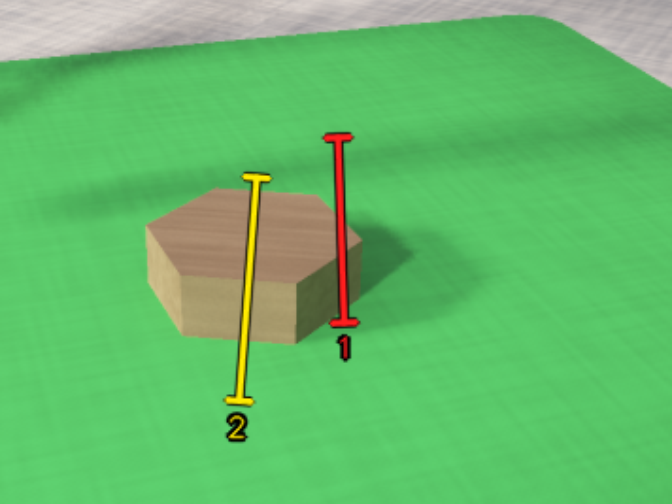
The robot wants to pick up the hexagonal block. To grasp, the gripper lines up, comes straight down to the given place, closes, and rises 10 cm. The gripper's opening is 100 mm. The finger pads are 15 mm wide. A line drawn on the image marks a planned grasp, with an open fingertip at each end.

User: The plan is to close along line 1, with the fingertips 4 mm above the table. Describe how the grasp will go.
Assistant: A finger catches its edge, and pushes it aside.
